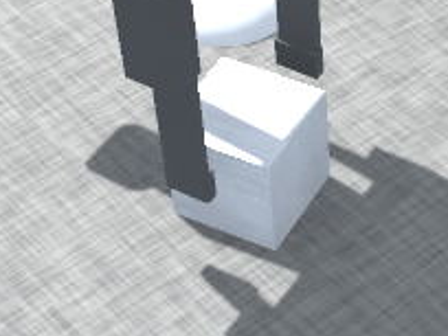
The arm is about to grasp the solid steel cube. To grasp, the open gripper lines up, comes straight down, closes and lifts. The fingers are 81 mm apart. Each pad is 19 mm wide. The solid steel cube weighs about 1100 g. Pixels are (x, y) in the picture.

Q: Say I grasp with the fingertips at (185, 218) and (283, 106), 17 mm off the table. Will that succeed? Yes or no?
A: Yes
